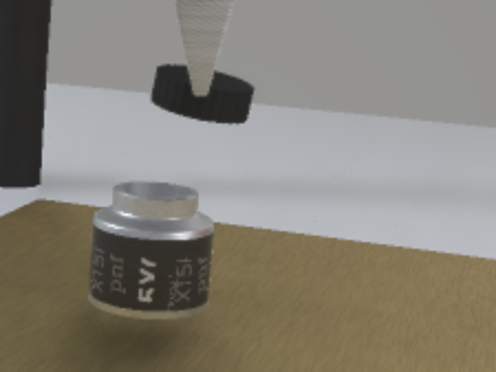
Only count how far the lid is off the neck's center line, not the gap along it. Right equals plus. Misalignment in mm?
19.0 mm
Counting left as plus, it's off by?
-19.0 mm
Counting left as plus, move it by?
19.0 mm
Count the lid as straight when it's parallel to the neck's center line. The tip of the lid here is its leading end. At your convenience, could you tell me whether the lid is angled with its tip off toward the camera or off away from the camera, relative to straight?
Away
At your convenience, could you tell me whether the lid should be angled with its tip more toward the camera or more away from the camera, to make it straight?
Toward
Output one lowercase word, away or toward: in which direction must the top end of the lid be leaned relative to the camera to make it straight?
away
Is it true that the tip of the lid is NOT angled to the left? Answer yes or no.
no
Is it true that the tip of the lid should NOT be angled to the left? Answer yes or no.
yes
